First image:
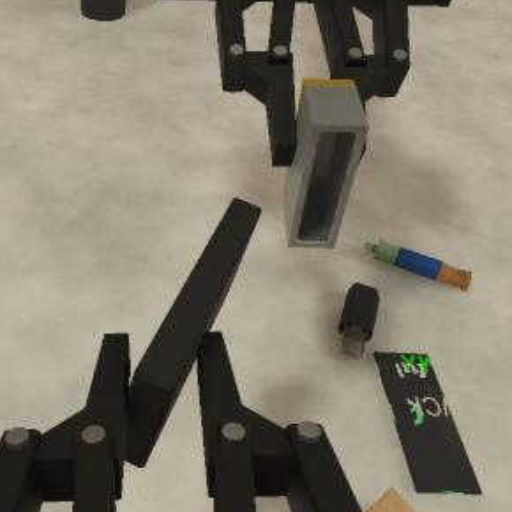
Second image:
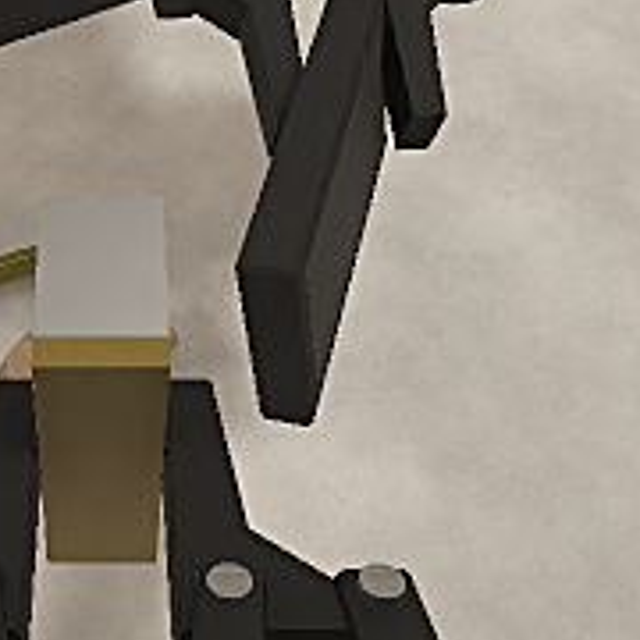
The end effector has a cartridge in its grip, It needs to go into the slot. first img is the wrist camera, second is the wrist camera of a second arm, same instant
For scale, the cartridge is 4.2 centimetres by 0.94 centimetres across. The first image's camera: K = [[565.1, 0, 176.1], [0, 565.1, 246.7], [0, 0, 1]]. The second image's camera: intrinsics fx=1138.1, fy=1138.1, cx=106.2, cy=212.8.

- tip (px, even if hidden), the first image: (230, 248)
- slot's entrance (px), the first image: (324, 192)
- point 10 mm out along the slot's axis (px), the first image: (328, 214)
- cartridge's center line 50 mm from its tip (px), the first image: (170, 364)
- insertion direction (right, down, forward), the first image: [0.06, -0.71, 0.71]
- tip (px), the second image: (275, 354)
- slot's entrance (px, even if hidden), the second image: (102, 315)
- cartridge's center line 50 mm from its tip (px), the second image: (340, 136)
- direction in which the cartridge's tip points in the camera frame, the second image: [-0.33, 0.73, -0.60]
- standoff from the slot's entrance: 7.0 mm
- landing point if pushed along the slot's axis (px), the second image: (280, 391)
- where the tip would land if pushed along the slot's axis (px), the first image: (230, 233)

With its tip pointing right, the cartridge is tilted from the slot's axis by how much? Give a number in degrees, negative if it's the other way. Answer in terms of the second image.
-19

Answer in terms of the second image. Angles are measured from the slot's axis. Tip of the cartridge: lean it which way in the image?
Right

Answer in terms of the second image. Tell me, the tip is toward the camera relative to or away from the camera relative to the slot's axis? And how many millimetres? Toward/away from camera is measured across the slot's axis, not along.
away, 21.7 mm

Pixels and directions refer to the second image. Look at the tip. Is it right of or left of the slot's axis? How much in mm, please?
right, 25.5 mm

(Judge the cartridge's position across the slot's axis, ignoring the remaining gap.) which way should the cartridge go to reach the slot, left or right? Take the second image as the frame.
left

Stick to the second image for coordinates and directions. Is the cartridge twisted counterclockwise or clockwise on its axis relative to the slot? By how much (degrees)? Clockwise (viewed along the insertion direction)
clockwise, 11°

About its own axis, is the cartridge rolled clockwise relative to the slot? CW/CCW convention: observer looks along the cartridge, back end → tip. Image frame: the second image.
yes

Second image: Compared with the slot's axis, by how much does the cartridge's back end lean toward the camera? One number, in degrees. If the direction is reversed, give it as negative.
2

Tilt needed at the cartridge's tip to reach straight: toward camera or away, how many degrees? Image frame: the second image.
Toward, 2°

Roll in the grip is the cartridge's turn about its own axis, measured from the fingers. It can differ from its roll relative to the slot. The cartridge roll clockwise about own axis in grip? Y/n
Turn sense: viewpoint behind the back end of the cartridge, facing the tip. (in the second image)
yes
